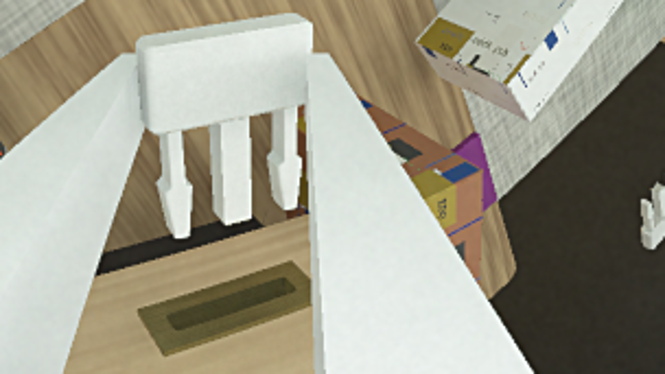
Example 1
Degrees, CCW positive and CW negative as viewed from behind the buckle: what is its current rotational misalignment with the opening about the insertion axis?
-3°
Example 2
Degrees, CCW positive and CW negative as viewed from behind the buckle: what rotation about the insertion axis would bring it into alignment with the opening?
3°
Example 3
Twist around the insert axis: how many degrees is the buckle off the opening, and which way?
3°, clockwise
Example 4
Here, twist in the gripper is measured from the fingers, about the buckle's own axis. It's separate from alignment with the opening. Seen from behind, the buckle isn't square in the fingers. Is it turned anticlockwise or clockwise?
anticlockwise
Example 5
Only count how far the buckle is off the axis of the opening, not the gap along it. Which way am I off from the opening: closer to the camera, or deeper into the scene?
Closer to the camera.
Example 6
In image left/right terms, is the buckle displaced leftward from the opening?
No
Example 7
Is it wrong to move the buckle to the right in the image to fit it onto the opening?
Yes
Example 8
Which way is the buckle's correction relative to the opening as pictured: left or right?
Left
